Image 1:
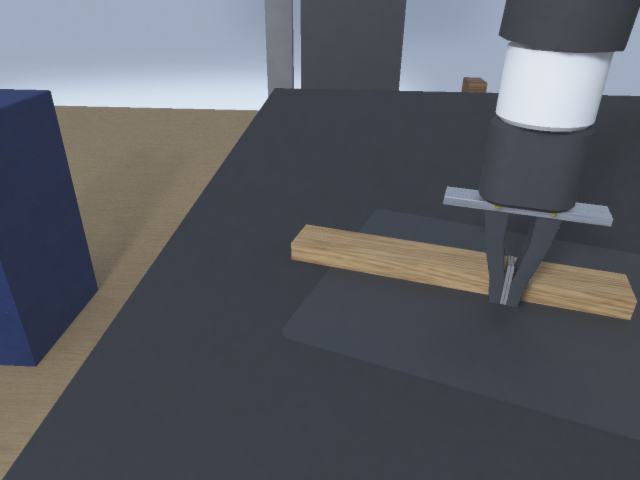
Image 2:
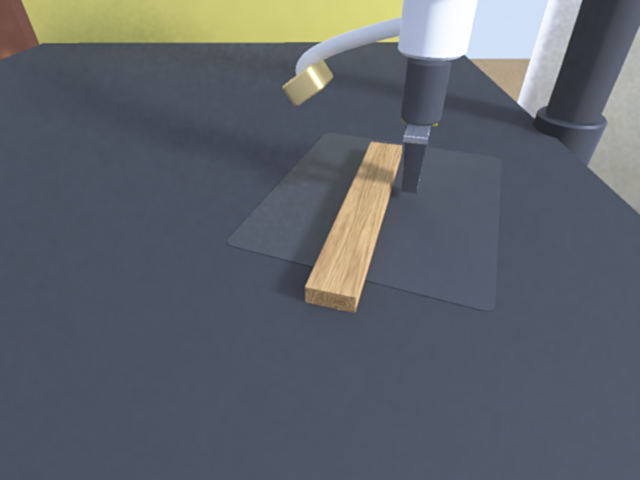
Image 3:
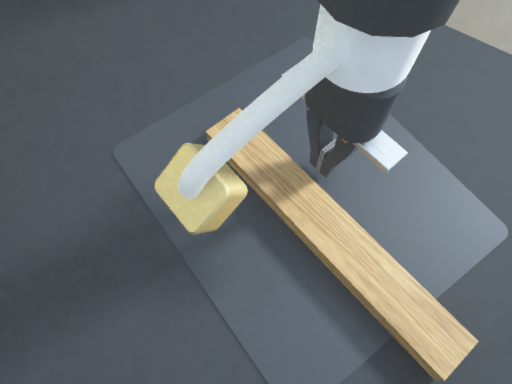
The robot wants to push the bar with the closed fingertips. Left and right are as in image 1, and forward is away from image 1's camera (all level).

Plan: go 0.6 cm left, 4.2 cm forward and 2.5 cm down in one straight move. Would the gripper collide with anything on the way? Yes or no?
Yes
